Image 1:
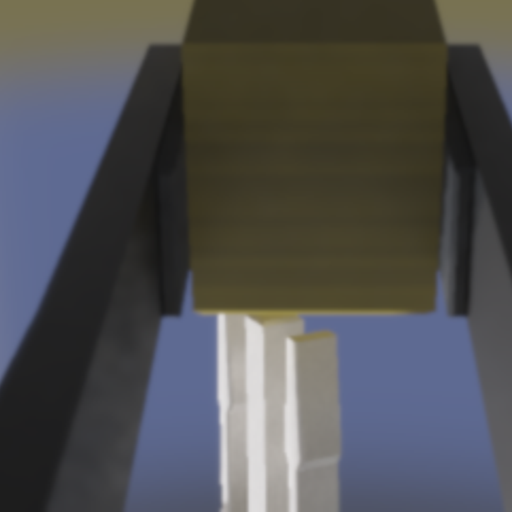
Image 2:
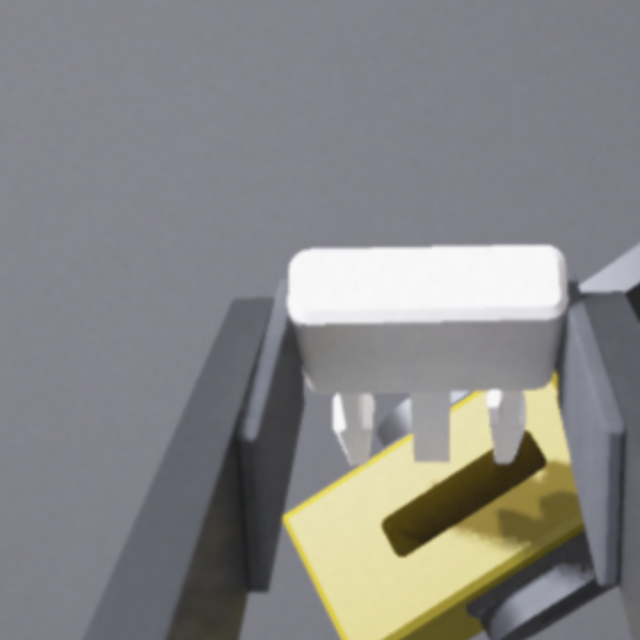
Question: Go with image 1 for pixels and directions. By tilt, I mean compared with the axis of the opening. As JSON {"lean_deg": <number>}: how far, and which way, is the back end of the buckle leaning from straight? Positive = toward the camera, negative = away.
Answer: {"lean_deg": 18}
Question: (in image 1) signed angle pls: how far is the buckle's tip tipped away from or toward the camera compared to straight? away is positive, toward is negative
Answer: +18°
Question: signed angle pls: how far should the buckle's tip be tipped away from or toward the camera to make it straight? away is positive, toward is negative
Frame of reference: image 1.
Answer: -18°
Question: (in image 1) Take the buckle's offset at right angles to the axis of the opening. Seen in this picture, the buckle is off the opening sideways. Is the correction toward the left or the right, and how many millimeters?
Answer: Toward the right, 4.8 mm
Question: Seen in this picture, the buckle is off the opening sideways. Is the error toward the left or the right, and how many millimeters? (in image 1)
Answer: Toward the left, 4.8 mm
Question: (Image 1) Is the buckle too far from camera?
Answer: No
